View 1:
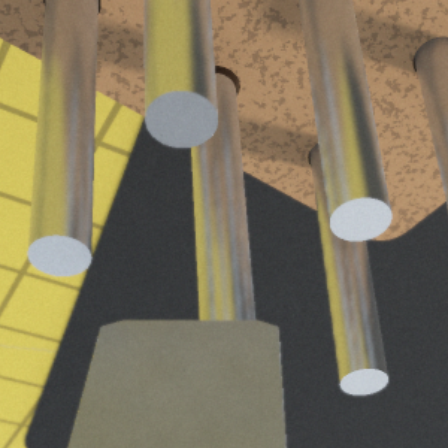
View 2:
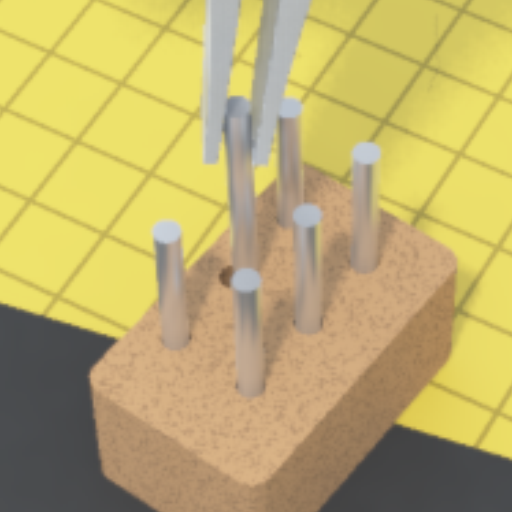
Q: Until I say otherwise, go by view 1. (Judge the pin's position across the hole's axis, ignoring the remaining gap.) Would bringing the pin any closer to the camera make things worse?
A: Yes
